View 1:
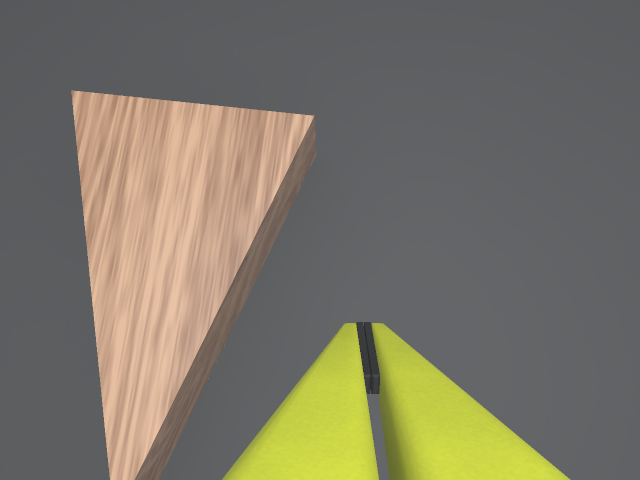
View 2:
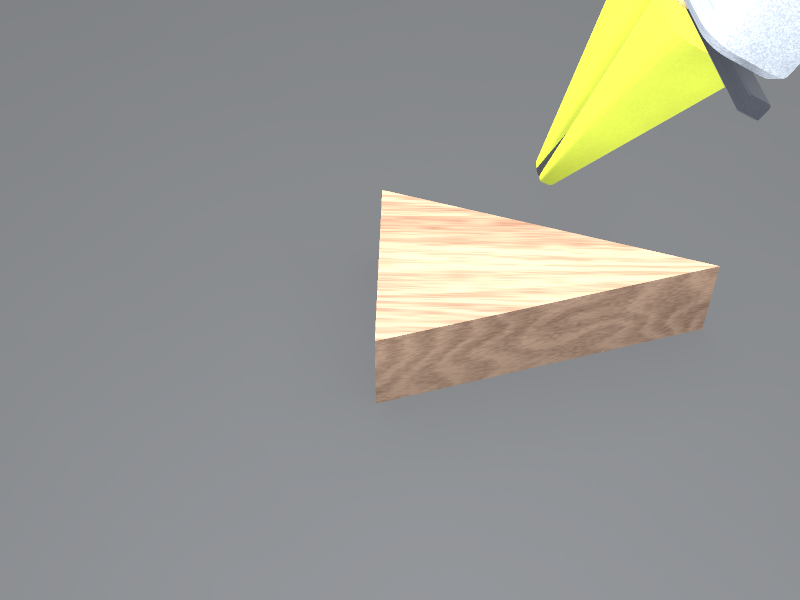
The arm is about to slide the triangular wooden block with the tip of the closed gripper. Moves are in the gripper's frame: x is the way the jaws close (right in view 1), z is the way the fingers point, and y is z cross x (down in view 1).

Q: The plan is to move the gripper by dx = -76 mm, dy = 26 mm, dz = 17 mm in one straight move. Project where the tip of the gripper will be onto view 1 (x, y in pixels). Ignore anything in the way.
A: (118, 376)

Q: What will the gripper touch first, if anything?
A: The triangular wooden block
